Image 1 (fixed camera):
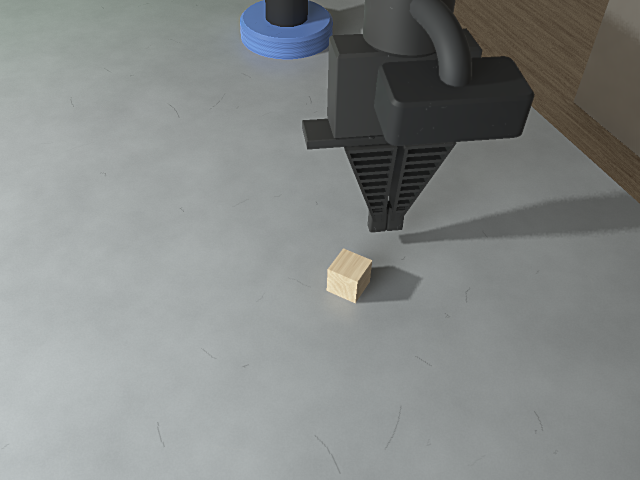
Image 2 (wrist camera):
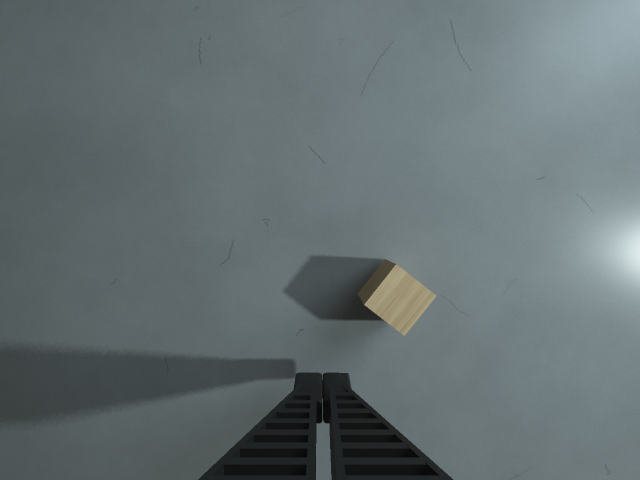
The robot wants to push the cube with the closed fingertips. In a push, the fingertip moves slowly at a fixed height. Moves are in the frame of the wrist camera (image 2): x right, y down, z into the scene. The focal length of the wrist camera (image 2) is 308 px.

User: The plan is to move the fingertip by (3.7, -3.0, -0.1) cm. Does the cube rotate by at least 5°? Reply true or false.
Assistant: true
